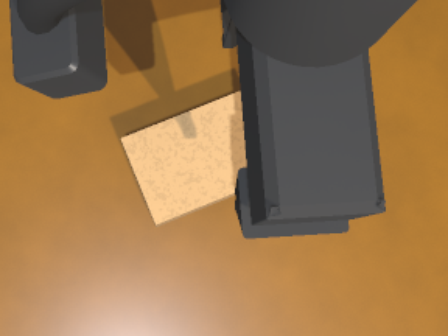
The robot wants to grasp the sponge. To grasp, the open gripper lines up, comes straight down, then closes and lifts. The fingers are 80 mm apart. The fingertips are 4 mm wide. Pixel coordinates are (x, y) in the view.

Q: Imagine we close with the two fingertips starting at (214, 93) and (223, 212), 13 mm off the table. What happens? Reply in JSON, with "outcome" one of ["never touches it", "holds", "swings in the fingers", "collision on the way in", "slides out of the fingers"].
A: {"outcome": "holds"}
